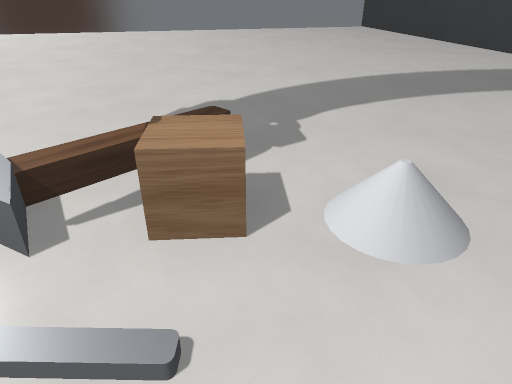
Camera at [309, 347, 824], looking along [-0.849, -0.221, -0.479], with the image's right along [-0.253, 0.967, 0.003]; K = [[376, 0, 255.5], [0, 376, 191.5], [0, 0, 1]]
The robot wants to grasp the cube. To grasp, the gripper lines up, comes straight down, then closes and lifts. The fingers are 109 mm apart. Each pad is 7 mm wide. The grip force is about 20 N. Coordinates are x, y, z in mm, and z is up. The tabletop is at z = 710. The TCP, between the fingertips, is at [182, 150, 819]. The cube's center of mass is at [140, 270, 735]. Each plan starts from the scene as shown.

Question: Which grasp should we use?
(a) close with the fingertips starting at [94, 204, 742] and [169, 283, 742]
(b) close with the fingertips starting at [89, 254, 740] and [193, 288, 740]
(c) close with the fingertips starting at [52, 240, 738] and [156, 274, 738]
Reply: (b)
